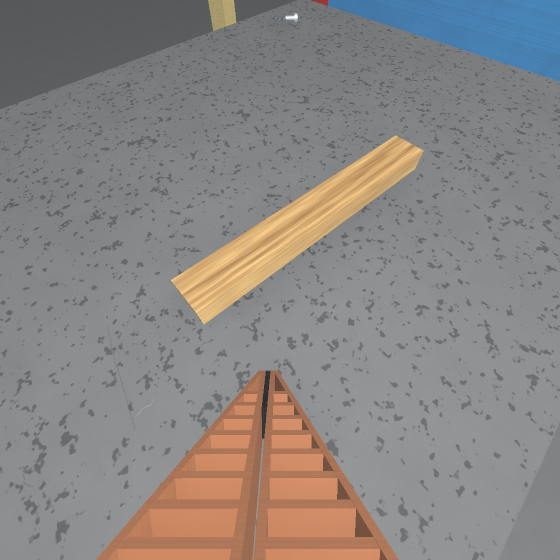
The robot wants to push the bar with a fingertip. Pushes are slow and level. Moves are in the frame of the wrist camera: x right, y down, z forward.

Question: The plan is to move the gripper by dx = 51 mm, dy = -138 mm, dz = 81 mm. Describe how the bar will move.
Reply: It slides along with almost no turn.
